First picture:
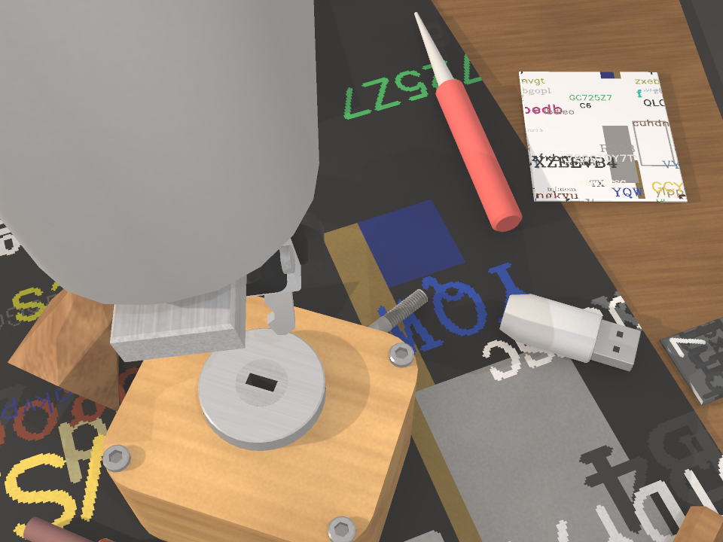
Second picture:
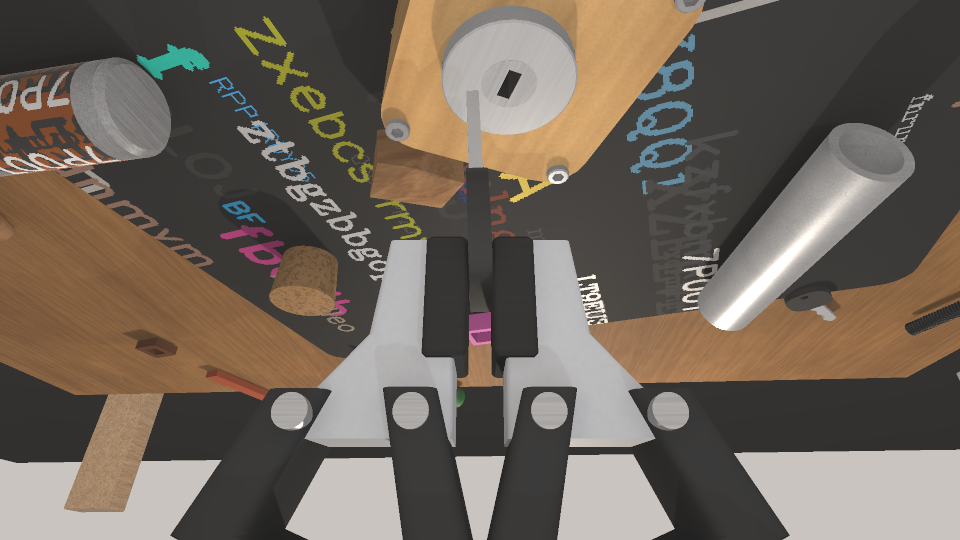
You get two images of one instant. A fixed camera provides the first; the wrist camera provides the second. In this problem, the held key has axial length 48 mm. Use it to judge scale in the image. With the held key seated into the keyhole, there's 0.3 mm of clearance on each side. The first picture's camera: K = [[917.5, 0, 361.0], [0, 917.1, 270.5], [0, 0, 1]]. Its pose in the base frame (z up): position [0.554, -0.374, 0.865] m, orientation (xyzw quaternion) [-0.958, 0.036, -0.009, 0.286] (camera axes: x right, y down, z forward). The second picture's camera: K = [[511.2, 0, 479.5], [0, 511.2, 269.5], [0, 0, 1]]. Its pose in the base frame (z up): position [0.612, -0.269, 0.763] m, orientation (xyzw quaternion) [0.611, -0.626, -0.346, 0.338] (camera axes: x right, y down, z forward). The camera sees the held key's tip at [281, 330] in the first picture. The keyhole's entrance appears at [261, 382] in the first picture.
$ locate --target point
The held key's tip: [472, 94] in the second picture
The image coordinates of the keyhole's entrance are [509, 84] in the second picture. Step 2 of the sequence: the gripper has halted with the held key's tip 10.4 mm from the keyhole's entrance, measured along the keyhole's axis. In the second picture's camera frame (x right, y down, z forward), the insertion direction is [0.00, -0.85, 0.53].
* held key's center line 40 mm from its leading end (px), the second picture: [479, 256]
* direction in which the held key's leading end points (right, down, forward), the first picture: [-0.01, 0.52, 0.86]
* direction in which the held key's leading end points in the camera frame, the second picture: [-0.04, -0.84, 0.54]
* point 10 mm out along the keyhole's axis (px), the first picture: [257, 363]

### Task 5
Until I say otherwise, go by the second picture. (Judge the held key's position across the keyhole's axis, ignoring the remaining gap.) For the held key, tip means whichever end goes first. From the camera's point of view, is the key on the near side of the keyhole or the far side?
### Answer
The near side.
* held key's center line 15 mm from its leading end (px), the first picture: [277, 299]

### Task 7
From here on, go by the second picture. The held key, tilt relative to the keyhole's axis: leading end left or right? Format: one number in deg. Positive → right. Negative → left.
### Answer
-2

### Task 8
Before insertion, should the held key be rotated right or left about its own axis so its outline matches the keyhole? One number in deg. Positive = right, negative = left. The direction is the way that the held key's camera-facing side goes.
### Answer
21

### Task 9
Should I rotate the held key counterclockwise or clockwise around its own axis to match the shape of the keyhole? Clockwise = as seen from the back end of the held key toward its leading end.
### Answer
clockwise
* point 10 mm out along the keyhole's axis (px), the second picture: [510, 115]
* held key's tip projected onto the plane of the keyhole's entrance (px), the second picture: [472, 62]
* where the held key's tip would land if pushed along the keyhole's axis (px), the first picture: [285, 351]

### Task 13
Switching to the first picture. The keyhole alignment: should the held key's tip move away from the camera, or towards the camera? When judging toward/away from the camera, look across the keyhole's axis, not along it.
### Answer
towards

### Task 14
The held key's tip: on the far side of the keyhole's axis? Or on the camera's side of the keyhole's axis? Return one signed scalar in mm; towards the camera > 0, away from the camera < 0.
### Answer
-7.1
